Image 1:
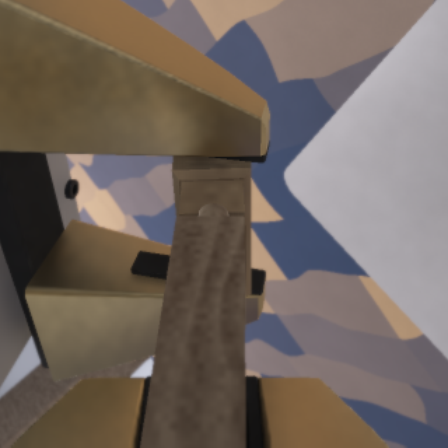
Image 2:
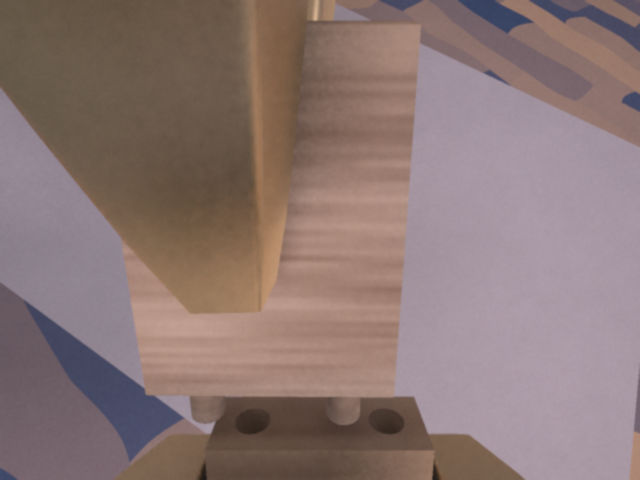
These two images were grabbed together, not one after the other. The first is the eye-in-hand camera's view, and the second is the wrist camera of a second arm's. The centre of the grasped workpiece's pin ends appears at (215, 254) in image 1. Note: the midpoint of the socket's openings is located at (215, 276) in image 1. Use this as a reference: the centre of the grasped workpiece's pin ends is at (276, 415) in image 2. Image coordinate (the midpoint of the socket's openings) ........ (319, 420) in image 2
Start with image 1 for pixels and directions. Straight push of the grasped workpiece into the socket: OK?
No. Swing the grasped workpiece's tail end 3° right, pivoting on its tip. Move the grasped workpiece 5.6 mm to the far side. Then push it straight in.
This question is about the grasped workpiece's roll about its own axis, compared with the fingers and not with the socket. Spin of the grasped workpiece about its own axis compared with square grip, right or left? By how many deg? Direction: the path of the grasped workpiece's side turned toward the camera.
left, 3°
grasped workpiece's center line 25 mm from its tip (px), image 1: (205, 428)
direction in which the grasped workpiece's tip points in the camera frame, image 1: [0.03, -0.52, 0.86]
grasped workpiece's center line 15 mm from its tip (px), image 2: (272, 311)
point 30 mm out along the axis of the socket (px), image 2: (319, 189)
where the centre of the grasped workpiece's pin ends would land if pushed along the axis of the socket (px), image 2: (276, 419)
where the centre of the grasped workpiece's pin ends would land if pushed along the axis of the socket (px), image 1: (215, 251)
